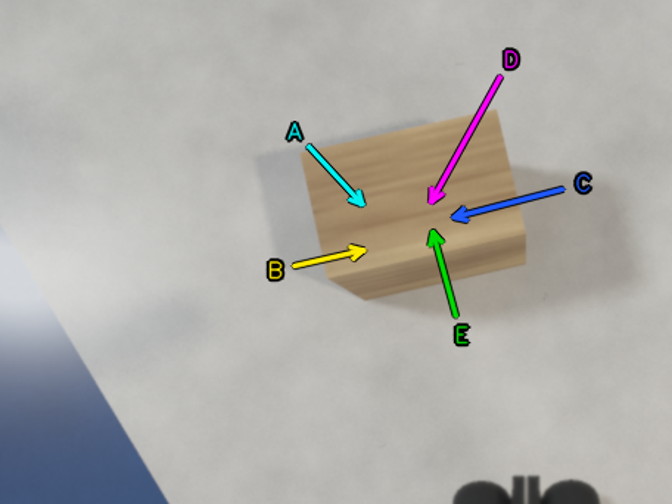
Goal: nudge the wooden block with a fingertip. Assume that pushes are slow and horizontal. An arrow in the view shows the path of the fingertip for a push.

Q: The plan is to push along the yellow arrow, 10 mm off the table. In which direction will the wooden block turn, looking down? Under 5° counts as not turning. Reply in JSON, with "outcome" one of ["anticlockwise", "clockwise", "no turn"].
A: {"outcome": "no turn"}
